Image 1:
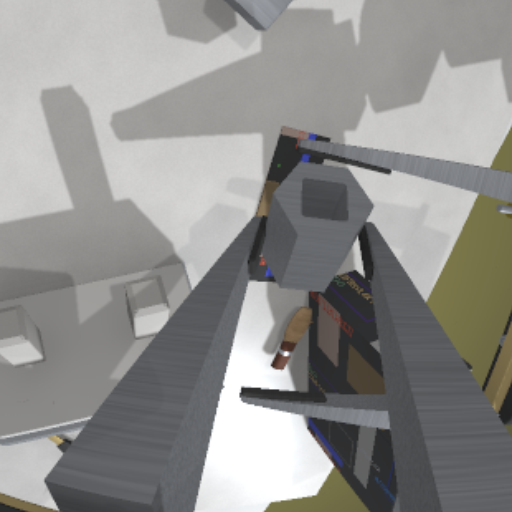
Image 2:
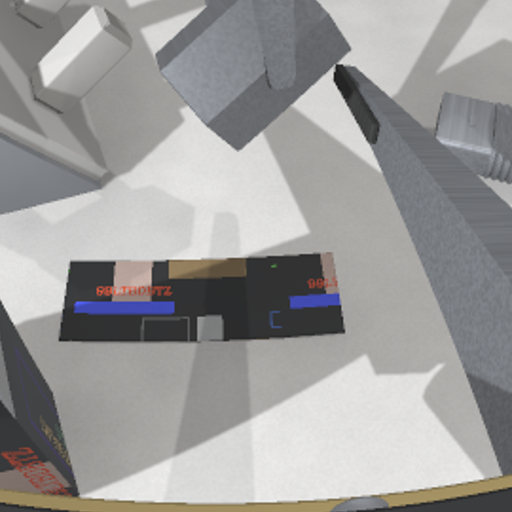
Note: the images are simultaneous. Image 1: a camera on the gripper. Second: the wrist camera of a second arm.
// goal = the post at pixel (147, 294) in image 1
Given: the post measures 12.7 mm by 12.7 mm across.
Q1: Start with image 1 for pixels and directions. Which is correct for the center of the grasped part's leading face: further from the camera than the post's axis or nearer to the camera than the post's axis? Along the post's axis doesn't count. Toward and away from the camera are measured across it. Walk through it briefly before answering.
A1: Image 1: leading end at [302, 256], post at [147, 294]
Image 2: leading end at [195, 102], post at [116, 22]
Let g be the gap along the axis, d the offset away from image 1's camera, and s the offset to the right in image 1
s ≈ 42.0 mm
In image 1 it looks 13.8 mm out along the axis: 0.33 g + 0.86 d - 0.38 s = 13.8
In image 2 it looks -0.5 mm out along the axis: 0.97 g - 0.03 d - 0.25 s = -0.5
Solving: g = 11.2 mm, d = 30.3 mm
=> further
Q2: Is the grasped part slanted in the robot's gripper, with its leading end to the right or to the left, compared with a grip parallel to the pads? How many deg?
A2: left, 10°
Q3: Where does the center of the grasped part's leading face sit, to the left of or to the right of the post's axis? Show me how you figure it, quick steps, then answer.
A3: Leading end at [302, 256], post at [147, 294]
Gap along the axis ≈ 11.4 mm
Pushed straight on, it lands at [292, 269]
Its miss has a component of 124.9 px to the right
Scale that way ≈ 2.97 px/mm
Offset = 124.9 / 2.97 = 42.1 mm
=> right
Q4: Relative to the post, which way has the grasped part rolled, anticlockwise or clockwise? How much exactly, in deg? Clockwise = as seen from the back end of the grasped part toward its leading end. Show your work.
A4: Across its leading end, its midline runs from [262, 252] to [341, 260]
Matched to the post, that would run from [264, 267] to [338, 246]
So it's rolled about 24° clockwise
=> clockwise, 24°
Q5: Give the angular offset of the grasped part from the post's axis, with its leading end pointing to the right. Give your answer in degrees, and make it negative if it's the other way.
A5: 8
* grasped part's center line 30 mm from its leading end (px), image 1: [322, 205]
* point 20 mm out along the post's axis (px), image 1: [147, 270]
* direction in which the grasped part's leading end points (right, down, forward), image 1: [-0.21, 0.54, 0.81]
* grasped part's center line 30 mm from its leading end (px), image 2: [296, 10]
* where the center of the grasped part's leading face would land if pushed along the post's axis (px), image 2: [159, 136]
